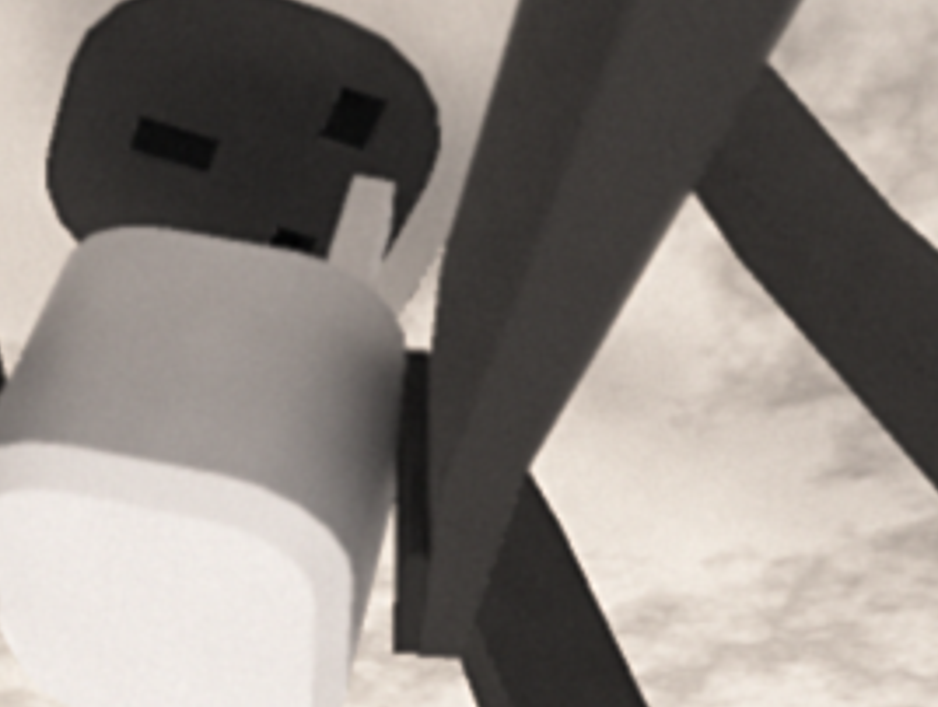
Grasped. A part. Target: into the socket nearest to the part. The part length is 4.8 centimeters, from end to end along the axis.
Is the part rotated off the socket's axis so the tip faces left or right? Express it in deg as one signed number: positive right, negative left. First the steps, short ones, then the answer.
Tip at (283, 263)
30 mm back along its center line: (210, 474)
If it were straight, that would be at (263, 488)
The difference has a component of 54.8 px left
At about 10.36 px/mm, that's 54.8 / 10.36 = 5.3 mm
Its tail end leans asin(5.3 / 30) = 10° that way, so its tip points right
Final answer: 10

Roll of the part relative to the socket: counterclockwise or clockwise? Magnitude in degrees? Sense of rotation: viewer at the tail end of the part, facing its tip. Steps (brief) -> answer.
Across its tip, its midline runs from (181, 244) to (386, 281)
Matched to the socket, that would run from (184, 220) to (379, 305)
So it's rolled about 19° counterclockwise
Final answer: counterclockwise, 19°

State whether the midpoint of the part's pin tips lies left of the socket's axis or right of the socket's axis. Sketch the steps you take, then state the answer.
Tip at (283, 263), socket at (239, 167)
Gap along the axis ≈ 12.0 mm
Pushed straight in, it lands at (290, 185)
Its miss has a component of 52.5 px right
Scale that way ≈ 8.9 px/mm
Offset = 52.5 / 8.9 = 5.9 mm
Final answer: right

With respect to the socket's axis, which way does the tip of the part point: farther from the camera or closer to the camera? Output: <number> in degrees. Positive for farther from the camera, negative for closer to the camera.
1

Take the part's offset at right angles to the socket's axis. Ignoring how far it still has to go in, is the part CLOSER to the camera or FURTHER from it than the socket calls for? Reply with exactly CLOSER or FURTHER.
FURTHER

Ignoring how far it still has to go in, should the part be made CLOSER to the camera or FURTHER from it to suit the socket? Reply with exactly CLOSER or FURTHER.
CLOSER
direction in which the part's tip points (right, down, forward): [0.20, -0.79, 0.58]
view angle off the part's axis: 45°
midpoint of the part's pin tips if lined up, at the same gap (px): (230, 245)
